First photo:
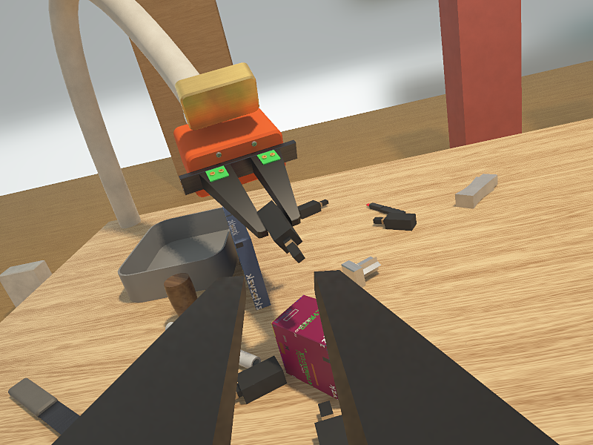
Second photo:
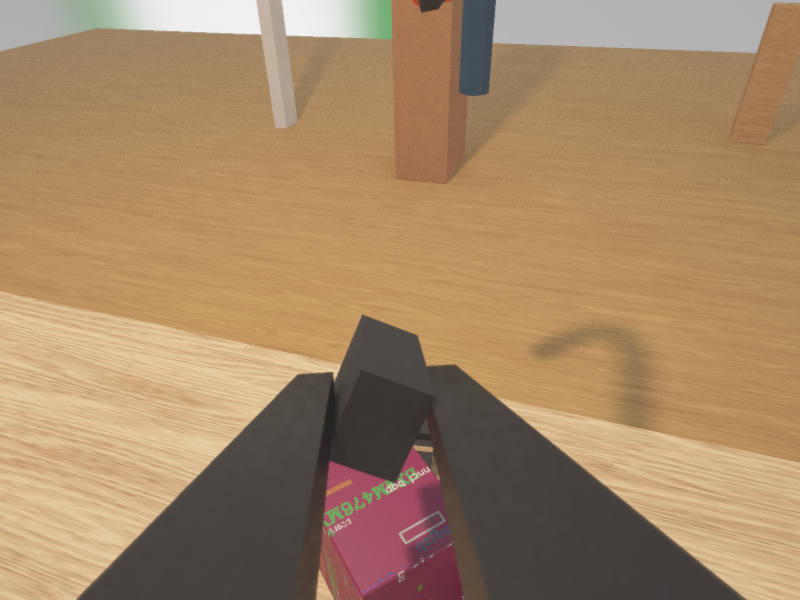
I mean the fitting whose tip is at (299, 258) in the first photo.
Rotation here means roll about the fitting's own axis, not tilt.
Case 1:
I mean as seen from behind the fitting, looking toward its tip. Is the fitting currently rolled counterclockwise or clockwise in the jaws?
Clockwise

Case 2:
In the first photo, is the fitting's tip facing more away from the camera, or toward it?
Toward
